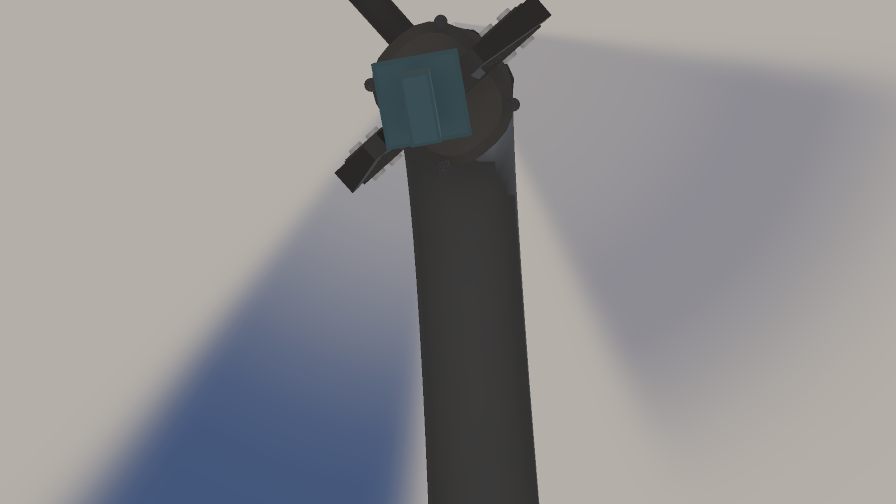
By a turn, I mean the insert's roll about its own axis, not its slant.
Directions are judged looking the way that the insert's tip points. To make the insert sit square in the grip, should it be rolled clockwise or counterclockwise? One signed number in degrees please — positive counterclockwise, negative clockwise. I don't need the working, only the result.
-32
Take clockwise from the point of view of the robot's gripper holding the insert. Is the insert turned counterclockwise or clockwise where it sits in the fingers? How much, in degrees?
Counterclockwise, 32 degrees
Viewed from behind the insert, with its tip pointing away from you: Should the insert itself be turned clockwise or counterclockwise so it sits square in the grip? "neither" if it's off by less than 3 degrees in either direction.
Clockwise
